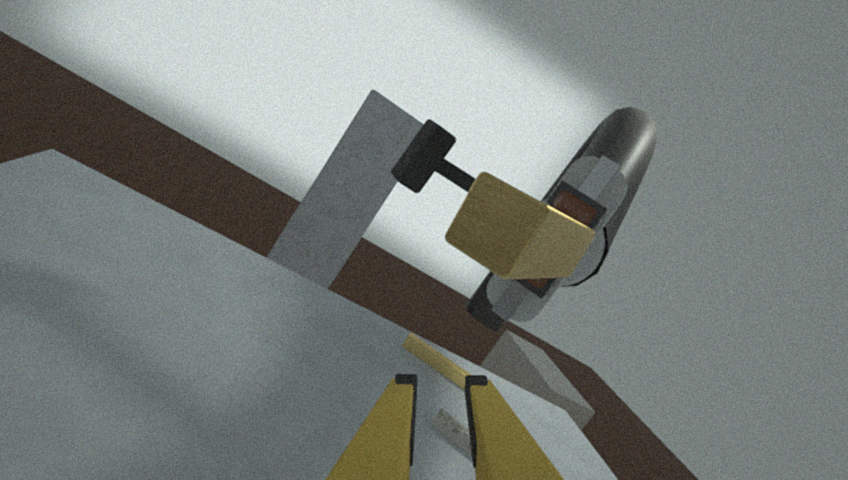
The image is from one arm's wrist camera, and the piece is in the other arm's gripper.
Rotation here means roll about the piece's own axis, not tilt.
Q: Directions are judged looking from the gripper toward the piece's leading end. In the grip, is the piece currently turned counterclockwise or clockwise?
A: Clockwise

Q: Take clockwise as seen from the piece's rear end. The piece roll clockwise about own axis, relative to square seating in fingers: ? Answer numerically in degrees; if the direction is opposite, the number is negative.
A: 4

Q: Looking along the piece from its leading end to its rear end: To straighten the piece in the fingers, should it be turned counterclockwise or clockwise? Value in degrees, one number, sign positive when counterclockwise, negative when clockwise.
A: -4

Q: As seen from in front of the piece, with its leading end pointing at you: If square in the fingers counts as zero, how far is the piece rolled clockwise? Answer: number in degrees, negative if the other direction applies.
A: -4
